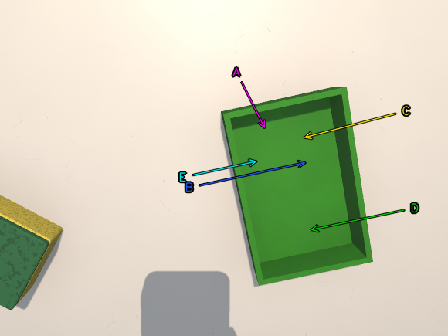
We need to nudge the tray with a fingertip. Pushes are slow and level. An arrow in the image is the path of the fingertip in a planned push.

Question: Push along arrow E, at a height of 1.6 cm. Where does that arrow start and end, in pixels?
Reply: From (193, 174) to (255, 161)

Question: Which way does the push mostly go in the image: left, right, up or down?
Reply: right

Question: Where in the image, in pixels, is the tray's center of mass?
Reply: (294, 183)

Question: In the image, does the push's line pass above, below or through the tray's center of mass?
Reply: Above it

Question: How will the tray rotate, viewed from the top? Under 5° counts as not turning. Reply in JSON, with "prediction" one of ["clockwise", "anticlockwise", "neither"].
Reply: {"prediction": "clockwise"}
